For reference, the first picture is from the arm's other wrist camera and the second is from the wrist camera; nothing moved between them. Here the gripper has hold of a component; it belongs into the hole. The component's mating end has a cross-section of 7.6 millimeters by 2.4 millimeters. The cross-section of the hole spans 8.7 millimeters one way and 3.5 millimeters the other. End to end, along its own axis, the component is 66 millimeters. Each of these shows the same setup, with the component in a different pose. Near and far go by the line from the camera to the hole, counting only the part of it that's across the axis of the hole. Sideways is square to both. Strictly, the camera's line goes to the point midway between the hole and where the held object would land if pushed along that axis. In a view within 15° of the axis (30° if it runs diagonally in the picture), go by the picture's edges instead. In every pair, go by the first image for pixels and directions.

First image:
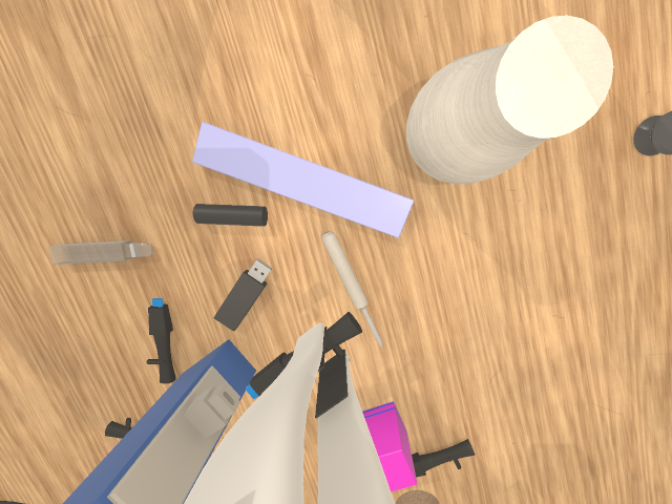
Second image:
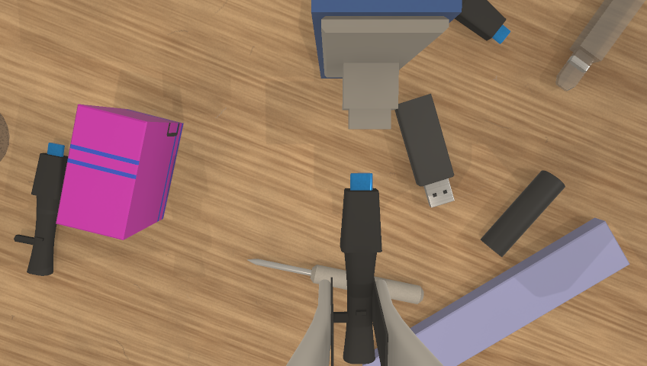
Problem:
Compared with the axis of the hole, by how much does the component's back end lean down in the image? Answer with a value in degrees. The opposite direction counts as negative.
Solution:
0
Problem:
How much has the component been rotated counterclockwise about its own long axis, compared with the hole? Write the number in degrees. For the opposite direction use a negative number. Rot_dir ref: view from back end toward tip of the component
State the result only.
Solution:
-3
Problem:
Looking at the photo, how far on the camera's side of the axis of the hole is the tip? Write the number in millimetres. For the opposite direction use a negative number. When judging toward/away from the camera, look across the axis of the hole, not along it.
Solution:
3.2
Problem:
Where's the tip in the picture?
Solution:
[250, 393]
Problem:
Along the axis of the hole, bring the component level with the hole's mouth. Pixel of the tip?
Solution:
[229, 407]
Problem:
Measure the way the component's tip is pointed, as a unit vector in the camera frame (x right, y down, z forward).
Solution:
[-0.79, 0.58, 0.17]

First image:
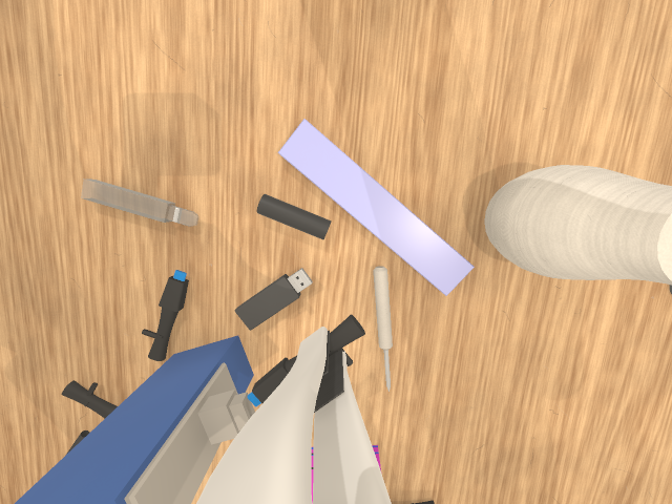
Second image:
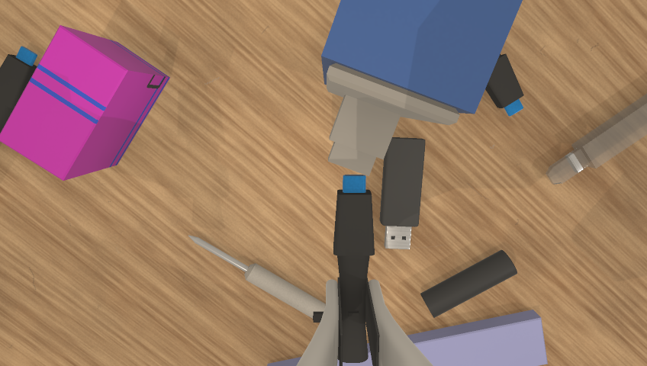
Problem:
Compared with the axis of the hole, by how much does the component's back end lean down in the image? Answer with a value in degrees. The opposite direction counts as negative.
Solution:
-18
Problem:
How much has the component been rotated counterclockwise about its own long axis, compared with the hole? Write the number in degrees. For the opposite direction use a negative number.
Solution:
0
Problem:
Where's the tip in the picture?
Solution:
[251, 400]
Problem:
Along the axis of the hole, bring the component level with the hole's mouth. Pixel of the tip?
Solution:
[248, 402]
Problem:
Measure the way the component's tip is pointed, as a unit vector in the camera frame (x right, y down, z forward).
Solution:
[-0.79, 0.60, 0.10]
